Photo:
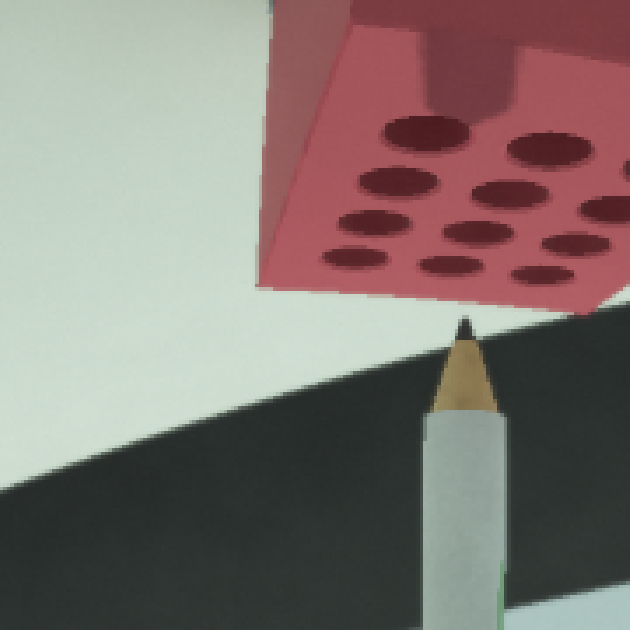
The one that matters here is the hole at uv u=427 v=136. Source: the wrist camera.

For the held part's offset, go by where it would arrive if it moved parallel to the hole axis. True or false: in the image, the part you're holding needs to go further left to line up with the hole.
True
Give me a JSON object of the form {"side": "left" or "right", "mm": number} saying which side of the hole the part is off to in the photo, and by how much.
{"side": "right", "mm": 3.9}
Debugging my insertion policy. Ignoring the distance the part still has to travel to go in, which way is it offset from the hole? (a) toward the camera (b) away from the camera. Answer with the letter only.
b
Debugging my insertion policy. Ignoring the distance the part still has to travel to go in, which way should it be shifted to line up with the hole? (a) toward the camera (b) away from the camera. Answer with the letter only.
a
